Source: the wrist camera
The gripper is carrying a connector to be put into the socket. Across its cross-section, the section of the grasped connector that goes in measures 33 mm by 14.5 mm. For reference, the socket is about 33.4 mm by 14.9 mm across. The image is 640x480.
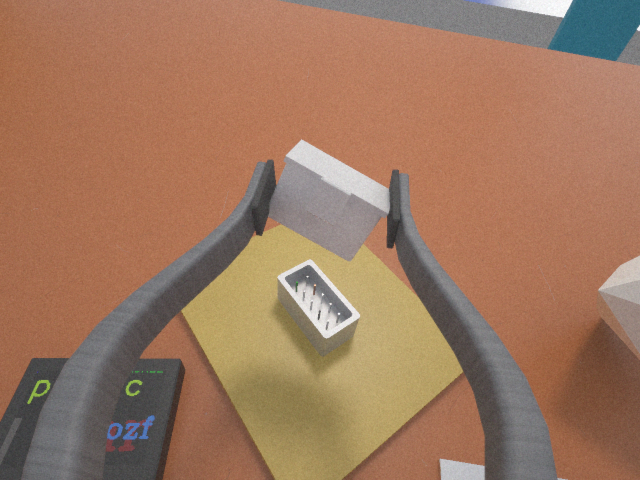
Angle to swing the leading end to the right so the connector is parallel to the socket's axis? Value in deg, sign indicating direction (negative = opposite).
19

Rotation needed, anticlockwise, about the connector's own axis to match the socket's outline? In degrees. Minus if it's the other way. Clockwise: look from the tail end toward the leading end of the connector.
-35

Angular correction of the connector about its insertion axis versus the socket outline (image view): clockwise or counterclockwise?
clockwise

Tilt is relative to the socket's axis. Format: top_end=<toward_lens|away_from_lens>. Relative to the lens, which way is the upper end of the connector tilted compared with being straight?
top_end=away_from_lens

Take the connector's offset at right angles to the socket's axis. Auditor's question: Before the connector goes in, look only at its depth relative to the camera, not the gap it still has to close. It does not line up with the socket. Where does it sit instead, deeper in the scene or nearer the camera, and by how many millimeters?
Nearer the camera, 4.0 mm

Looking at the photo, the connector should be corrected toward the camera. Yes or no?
No

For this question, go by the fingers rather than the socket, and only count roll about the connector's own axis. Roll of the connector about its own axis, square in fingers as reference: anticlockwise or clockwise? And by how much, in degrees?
9 degrees clockwise

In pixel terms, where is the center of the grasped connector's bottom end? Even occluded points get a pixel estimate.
x=313, y=228

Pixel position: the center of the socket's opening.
x=317, y=295

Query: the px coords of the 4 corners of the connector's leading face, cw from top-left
x=278, y=195, x=358, y=240, x=350, y=263, x=263, y=214

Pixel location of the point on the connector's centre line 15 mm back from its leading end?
x=331, y=194

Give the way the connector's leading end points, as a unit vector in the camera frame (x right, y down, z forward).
[-0.41, 0.69, 0.60]

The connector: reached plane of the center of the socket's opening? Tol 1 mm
no

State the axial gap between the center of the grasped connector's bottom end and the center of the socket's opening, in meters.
0.0476

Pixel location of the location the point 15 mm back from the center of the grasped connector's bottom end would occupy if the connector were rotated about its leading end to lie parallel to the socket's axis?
x=316, y=195

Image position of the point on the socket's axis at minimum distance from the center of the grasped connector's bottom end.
x=328, y=221

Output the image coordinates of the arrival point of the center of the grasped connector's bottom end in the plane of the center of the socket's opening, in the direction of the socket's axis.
x=305, y=301

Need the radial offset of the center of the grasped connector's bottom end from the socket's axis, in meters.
0.0064

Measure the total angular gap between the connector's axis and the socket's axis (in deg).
21
